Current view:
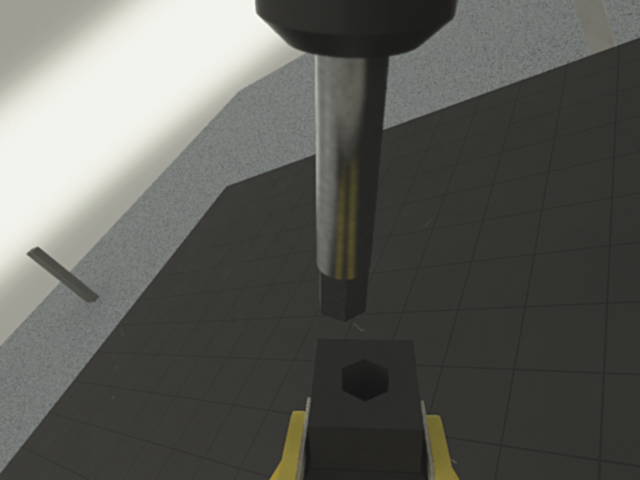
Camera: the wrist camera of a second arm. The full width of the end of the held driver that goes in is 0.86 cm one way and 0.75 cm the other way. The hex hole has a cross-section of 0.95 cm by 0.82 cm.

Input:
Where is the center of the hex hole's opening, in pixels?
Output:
(365, 379)

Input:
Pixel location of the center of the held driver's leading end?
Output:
(341, 305)

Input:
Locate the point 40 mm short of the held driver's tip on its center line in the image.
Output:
(351, 68)

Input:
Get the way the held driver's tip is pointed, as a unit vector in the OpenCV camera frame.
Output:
[0.00, 0.78, 0.62]

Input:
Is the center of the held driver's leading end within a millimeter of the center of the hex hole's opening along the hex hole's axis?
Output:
no

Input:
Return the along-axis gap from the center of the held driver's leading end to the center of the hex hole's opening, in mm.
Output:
11.6 mm

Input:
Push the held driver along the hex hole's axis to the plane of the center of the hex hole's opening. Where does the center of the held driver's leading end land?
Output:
(343, 353)

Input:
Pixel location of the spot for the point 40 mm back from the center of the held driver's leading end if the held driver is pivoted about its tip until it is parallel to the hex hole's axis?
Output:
(332, 60)

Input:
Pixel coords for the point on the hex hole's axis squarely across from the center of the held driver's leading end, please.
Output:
(364, 329)

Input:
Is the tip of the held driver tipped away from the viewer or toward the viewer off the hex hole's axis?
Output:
away

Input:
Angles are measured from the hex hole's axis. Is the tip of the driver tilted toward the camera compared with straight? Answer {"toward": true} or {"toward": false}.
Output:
{"toward": false}

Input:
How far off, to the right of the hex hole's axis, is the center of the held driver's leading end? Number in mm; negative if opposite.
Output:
-3.7

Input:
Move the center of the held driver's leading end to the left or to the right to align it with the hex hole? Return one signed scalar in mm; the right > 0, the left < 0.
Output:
3.7

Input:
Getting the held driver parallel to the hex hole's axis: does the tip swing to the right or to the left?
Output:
right

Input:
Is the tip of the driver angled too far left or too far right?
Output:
Too far left

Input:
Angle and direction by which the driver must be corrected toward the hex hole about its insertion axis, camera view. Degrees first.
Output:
9° clockwise

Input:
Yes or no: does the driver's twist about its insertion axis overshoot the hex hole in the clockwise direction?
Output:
No

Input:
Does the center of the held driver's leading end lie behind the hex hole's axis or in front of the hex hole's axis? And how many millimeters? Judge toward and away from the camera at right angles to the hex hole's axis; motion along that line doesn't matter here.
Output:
behind, 6.0 mm

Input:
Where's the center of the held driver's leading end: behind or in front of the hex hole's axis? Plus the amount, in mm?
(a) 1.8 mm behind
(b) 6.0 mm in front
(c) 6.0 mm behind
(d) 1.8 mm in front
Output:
c
